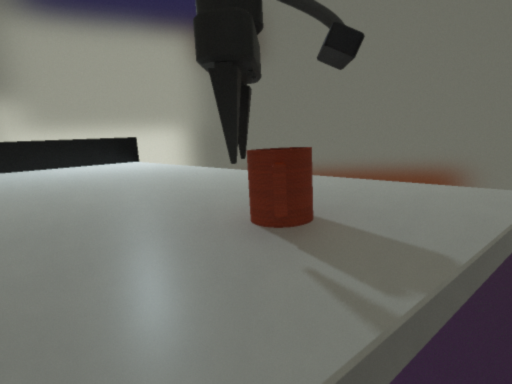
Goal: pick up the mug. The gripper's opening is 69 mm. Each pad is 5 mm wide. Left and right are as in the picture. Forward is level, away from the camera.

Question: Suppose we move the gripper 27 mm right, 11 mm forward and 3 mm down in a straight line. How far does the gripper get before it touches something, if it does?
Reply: About 15 mm
